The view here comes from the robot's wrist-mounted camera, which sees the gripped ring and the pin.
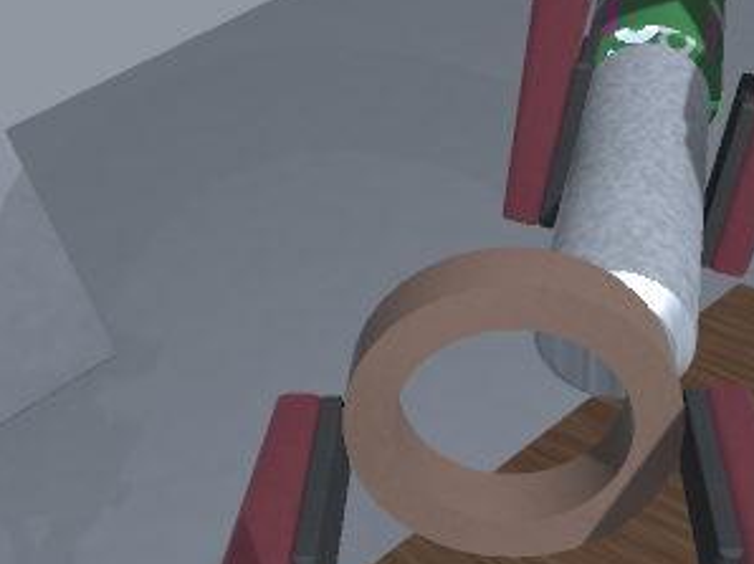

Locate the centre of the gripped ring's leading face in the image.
[512, 385]
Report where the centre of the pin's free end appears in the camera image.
[611, 348]
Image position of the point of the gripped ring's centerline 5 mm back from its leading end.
[513, 415]
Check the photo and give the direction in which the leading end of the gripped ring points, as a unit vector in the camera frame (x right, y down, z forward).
[0.01, -0.47, 0.88]
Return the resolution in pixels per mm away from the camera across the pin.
7.2
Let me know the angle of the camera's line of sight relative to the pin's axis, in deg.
40°
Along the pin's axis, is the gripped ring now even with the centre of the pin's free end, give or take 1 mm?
no
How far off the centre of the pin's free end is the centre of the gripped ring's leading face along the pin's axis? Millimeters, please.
7.8 mm
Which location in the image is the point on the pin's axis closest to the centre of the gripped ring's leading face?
[604, 397]
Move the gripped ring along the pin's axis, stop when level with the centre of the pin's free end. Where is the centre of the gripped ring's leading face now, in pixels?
[523, 337]
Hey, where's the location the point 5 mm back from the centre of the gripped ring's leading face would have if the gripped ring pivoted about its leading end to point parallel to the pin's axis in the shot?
[504, 417]
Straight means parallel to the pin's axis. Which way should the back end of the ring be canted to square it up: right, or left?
It should be canted left.
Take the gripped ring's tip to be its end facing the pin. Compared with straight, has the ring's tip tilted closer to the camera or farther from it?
Farther from the camera.
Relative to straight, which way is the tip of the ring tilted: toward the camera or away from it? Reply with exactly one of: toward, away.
away
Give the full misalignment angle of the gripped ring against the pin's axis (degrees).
11°
